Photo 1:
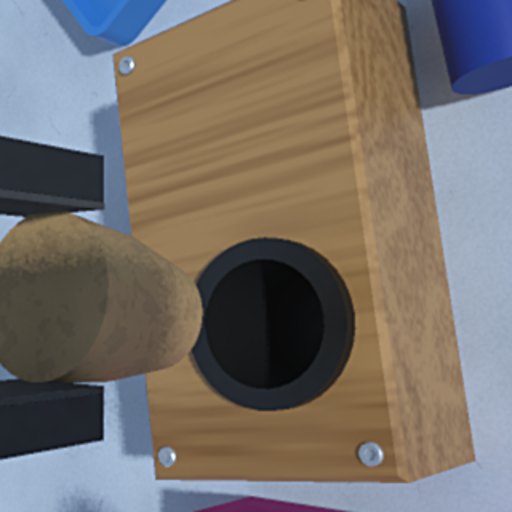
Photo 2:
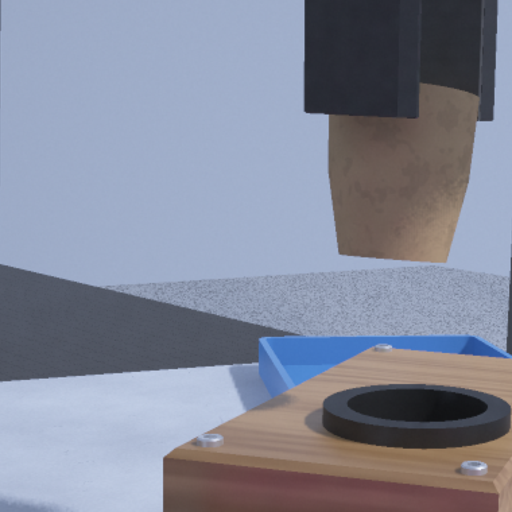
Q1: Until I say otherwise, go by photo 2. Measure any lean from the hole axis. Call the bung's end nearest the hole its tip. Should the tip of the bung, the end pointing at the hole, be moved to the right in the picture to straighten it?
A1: Yes
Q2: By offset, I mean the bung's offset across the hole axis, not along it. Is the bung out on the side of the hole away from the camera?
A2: Yes
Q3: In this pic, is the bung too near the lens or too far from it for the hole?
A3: Too far
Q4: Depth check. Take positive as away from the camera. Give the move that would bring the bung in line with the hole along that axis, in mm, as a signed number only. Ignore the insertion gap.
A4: -3.7
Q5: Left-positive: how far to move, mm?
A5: -5.7 mm
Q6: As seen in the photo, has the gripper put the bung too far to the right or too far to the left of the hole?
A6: It has put it too far to the left.
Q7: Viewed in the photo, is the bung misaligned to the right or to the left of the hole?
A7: Left
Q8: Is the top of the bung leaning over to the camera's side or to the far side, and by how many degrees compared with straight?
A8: To the far side, 5 degrees.
